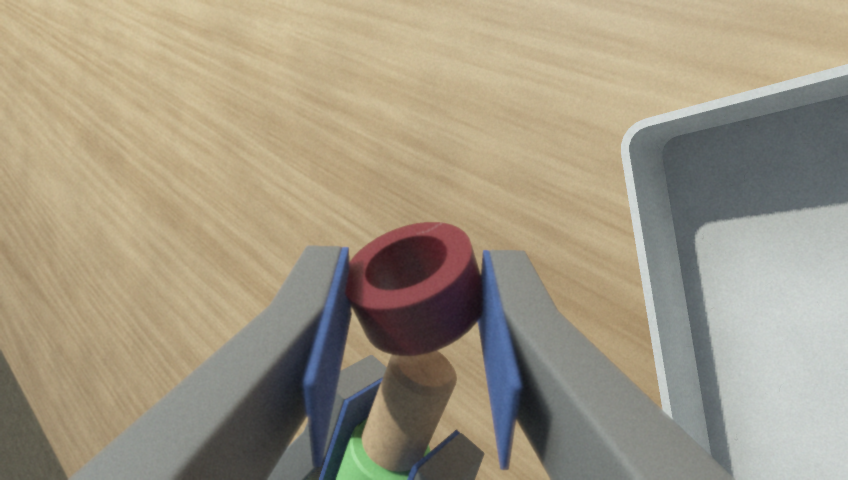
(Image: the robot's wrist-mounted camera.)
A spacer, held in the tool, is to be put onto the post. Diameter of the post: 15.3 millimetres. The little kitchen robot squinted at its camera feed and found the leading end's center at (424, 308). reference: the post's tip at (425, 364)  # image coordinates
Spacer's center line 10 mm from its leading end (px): (409, 270)
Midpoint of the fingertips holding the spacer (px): (415, 283)
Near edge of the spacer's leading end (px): (412, 356)
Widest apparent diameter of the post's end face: 58 px
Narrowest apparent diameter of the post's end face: 38 px
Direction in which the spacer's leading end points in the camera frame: [0.29, 0.79, 0.53]
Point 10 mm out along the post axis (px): (439, 329)
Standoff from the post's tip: 0.014 m
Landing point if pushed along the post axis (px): (404, 359)
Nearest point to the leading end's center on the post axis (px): (446, 314)
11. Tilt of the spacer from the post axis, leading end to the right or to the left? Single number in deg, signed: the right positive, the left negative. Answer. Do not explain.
31.5
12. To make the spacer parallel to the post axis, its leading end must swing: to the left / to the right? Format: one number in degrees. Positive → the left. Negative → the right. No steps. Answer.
31.5
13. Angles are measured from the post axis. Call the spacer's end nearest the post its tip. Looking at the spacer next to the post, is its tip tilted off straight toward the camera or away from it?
Its tip is tilted off away from the camera.
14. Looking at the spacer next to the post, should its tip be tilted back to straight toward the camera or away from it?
Its tip should be tilted back toward the camera.
